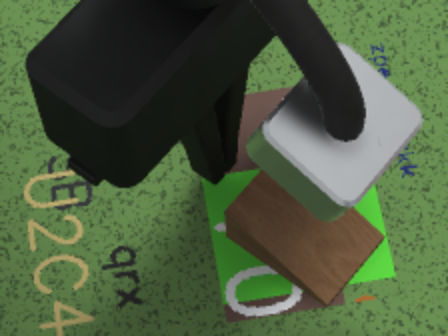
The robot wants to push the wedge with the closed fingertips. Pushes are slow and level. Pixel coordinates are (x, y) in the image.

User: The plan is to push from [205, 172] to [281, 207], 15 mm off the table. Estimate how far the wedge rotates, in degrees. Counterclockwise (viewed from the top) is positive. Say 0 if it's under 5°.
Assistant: 0

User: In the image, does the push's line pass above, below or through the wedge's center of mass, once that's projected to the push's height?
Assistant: Through it

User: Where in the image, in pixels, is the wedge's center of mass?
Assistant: [292, 220]

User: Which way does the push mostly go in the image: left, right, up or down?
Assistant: right
